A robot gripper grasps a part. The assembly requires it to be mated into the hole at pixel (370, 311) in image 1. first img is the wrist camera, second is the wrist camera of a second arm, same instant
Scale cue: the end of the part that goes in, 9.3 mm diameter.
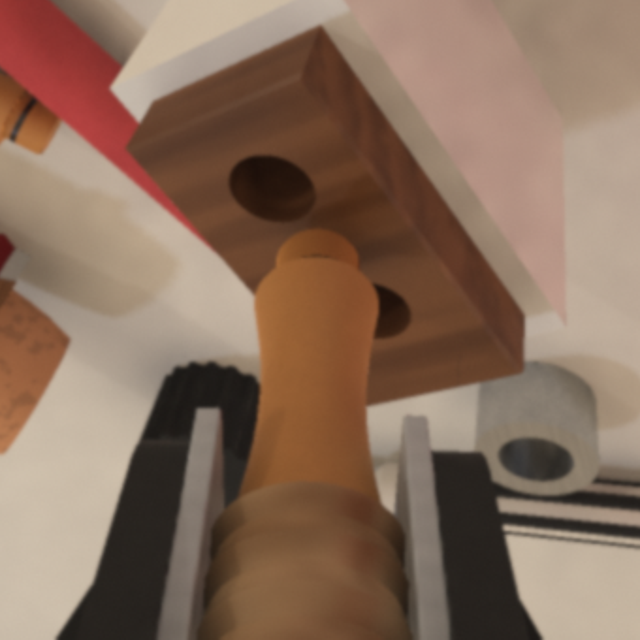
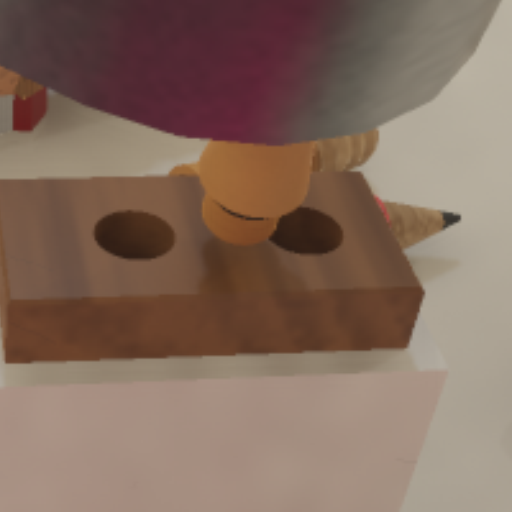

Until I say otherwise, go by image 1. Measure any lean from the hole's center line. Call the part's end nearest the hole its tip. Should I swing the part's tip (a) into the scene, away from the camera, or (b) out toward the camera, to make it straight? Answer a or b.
b
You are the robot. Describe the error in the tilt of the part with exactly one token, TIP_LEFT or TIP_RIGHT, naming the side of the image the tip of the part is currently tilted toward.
TIP_LEFT
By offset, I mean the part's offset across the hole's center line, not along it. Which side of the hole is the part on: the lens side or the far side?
the lens side
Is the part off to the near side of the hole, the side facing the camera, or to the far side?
near
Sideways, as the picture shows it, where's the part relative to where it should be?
Too far left
